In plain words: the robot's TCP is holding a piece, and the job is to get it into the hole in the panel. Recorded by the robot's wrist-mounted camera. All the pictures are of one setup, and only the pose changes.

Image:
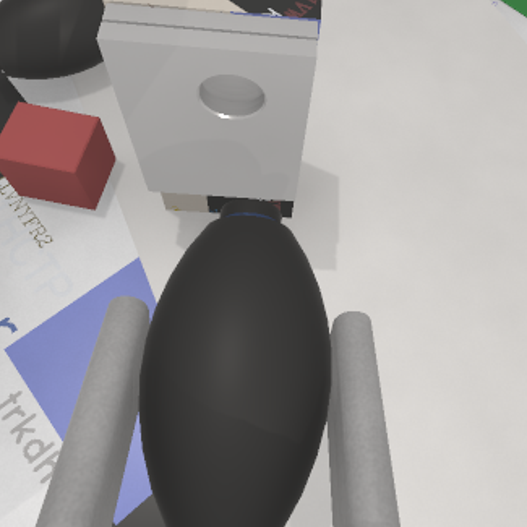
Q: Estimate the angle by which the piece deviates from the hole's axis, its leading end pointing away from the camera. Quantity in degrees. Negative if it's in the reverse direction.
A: 0
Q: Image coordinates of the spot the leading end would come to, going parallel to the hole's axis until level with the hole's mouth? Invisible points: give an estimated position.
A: [259, 120]

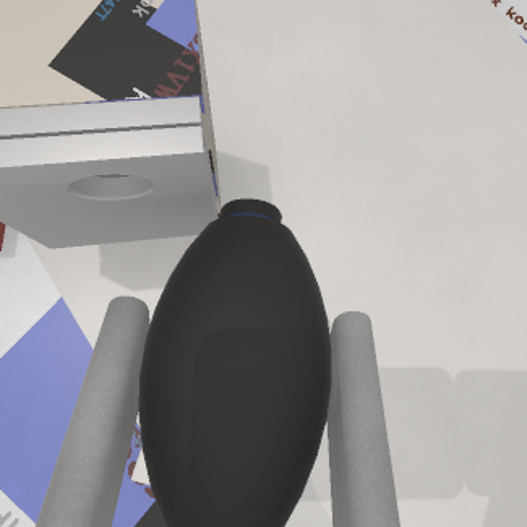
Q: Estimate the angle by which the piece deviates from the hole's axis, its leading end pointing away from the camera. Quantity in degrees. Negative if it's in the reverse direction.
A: +12
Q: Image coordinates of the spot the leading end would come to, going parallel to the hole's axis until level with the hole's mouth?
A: [249, 198]

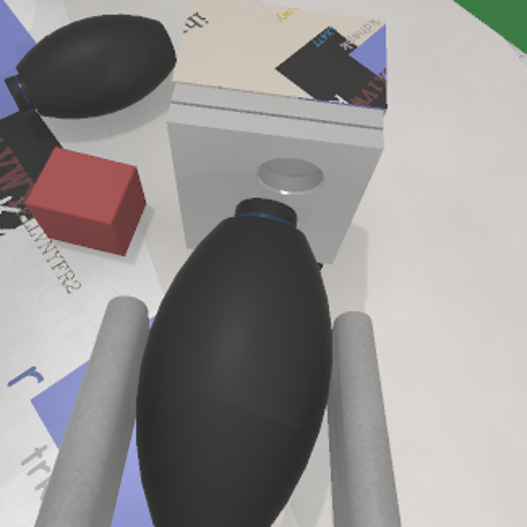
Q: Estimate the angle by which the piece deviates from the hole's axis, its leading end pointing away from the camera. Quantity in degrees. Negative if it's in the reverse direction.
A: -5
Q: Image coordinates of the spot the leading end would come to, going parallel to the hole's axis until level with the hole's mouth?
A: [271, 172]

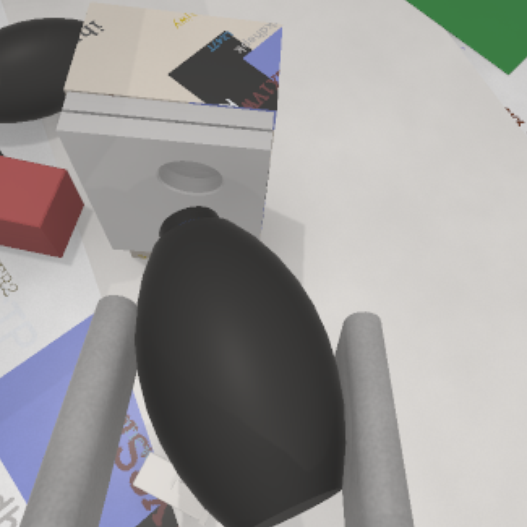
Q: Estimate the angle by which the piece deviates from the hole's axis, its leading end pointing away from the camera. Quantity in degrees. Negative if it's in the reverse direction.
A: +12
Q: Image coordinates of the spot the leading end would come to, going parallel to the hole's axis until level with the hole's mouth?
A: [195, 176]

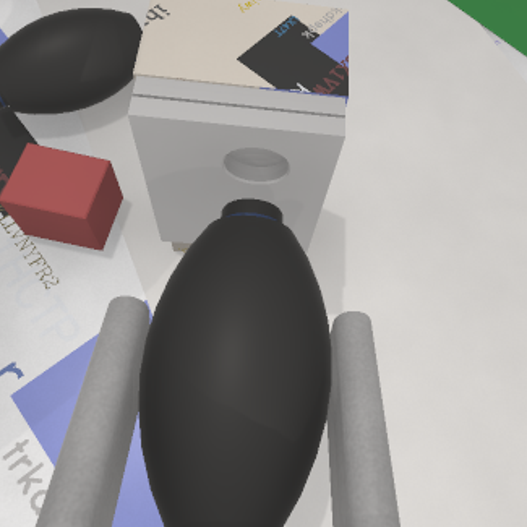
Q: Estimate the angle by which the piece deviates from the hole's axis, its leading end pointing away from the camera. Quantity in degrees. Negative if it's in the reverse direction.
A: 0
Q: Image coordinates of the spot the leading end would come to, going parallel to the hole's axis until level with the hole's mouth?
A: [256, 167]

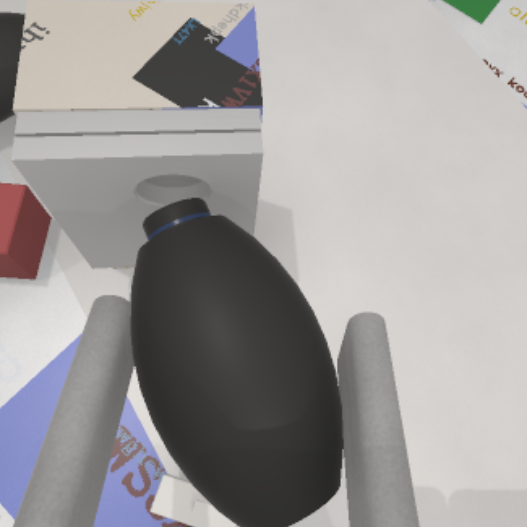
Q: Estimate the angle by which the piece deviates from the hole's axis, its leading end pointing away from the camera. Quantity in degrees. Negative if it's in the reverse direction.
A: -7
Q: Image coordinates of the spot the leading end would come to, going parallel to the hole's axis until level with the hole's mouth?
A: [173, 192]

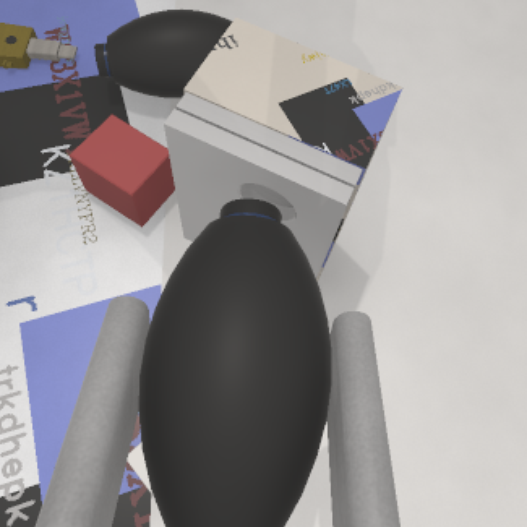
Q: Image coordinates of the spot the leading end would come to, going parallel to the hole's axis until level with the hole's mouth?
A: [267, 183]

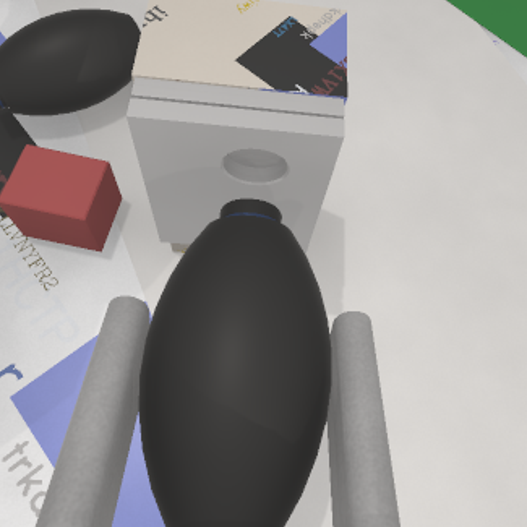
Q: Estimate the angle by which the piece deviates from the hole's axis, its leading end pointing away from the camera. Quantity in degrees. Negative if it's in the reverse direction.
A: 0
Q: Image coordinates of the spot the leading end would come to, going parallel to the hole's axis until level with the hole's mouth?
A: [255, 168]
